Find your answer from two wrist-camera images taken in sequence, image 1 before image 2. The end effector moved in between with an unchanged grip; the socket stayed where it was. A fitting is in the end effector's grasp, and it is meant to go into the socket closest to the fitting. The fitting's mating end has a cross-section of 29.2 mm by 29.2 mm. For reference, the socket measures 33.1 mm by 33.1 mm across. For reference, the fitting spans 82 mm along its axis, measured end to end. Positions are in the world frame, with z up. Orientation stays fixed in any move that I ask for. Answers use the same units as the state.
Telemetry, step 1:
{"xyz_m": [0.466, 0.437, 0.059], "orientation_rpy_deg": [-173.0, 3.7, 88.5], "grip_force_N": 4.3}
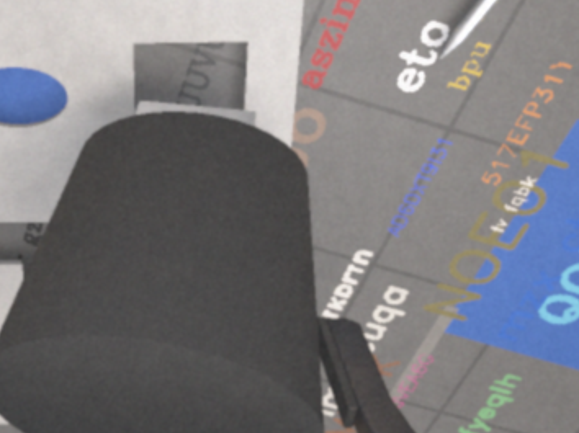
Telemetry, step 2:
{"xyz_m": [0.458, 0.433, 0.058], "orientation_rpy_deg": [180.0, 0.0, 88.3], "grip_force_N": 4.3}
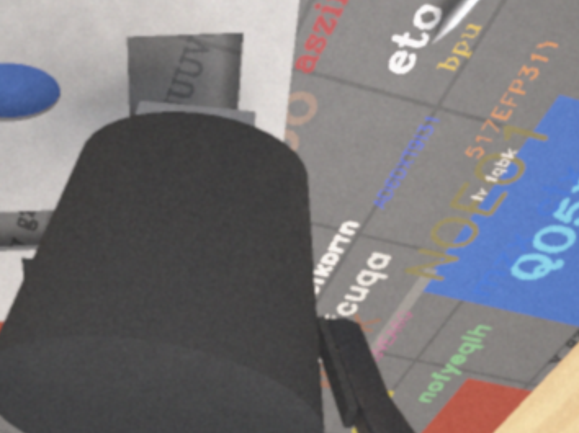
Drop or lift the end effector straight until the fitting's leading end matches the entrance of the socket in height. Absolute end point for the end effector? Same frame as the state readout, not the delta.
[0.458, 0.433, 0.030]
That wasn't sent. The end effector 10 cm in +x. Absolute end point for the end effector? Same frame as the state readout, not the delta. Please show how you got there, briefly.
Now at [0.458, 0.433, 0.058]
Move by [0.100, 0.000, 0.000]
x: 0.458 + 0.100 = 0.558
y: 0.433 + 0.000 = 0.433
z: 0.058 + 0.000 = 0.058
Answer: [0.558, 0.433, 0.058]
